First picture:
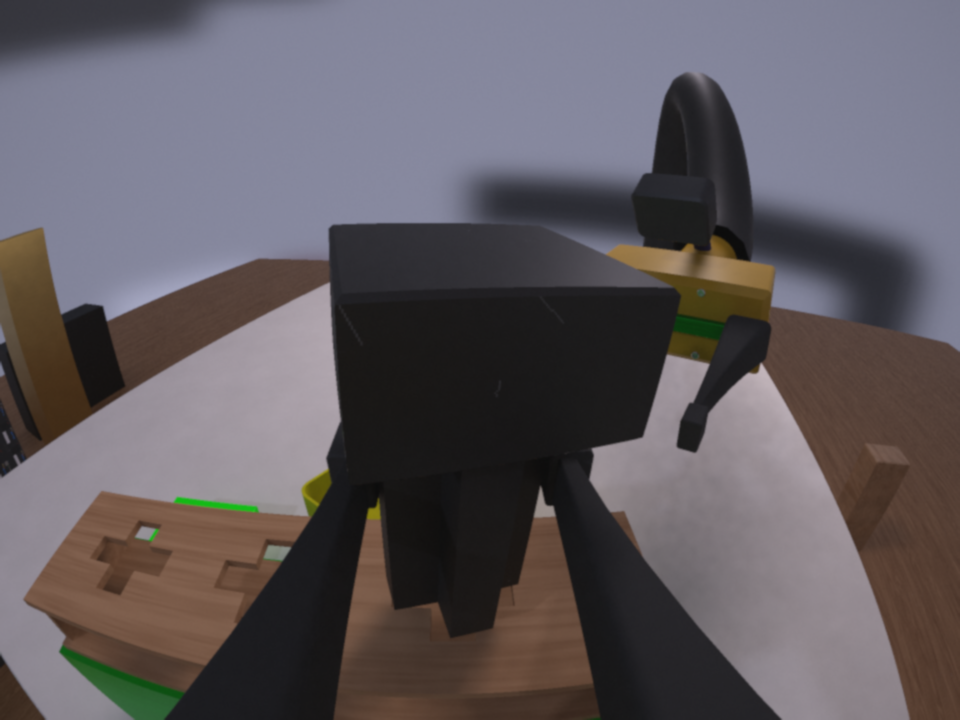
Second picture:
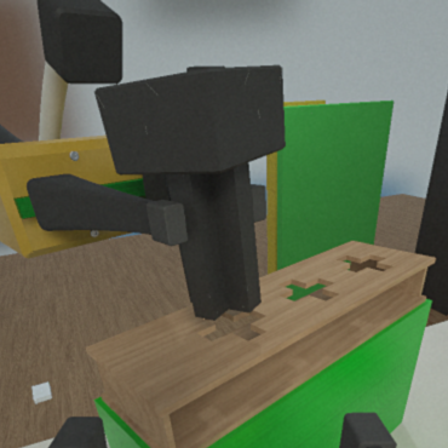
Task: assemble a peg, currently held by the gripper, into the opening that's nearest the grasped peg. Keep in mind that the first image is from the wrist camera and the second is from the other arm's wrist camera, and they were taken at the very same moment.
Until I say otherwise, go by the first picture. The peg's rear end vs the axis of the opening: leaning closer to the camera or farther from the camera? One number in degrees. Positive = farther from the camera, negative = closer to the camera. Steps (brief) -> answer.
Lower end at [452, 582]
50 mm back along its center line: [461, 452]
If it were straight, that would be at [446, 449]
The difference has a component of 2.6 px closer to the camera
At about 2.62 px/mm, that's 2.6 / 2.62 = 1.0 mm
Its rear end leans asin(1.0 / 50) = 1° that way, so its lower end points farther from the camera
=> -1
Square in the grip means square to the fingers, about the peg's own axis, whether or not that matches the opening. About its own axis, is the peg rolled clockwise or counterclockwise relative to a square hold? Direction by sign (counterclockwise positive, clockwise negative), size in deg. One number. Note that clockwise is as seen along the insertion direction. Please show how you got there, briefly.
Across its lower end, its midline runs from [390, 593] to [510, 569]
Square in the fingers, that would run from [389, 579] to [514, 582]
So it's rolled about 16° counterclockwise
=> +16
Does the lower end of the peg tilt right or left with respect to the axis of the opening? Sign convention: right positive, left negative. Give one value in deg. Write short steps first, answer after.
Lower end at [452, 582]
50 mm back along its center line: [461, 452]
If it were straight, that would be at [446, 449]
The difference has a component of 14.3 px right
At about 4.41 px/mm, that's 14.3 / 4.41 = 3.2 mm
Its rear end leans asin(3.2 / 50) = 4° that way, so its lower end points left
=> -4
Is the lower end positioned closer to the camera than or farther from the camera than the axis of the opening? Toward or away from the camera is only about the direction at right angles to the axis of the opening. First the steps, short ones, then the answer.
The first picture: lower end at [452, 582], opening at [452, 590]
The second picture: lower end at [225, 302], opening at [232, 324]
Let g be the gap along the axis, d the offset away from the first picture's camera, and s the offset to the right in the first picture
s ≈ 0.0 mm
In the first picture it looks 2.7 mm out along the axis: 0.58 g + 0.81 d = 2.7
In the second picture it looks 11.8 mm out along the axis: 0.89 g - 0.35 d - 0.31 s = 11.8
Solving: g = 11.4 mm, d = -4.8 mm
=> closer
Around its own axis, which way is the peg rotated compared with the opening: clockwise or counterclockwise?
counterclockwise
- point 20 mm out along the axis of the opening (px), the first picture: [450, 552]
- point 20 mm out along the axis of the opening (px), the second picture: [230, 289]
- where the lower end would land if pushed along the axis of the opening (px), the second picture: [226, 321]
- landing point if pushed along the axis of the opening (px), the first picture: [453, 603]
